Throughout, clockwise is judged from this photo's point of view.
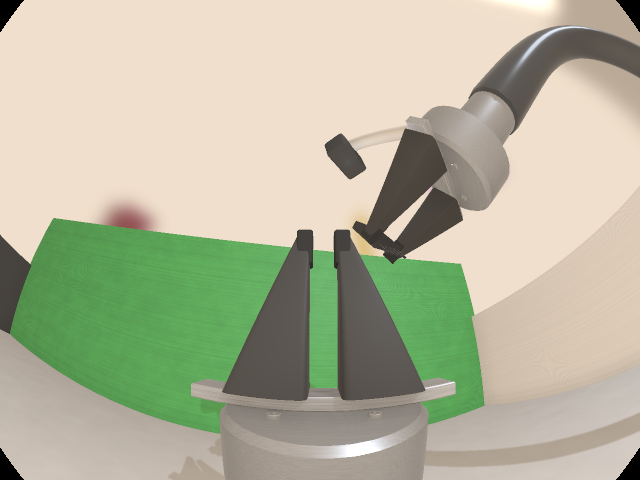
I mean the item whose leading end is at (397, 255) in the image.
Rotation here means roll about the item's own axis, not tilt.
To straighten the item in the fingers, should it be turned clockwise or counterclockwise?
clockwise
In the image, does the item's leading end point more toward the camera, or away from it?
toward
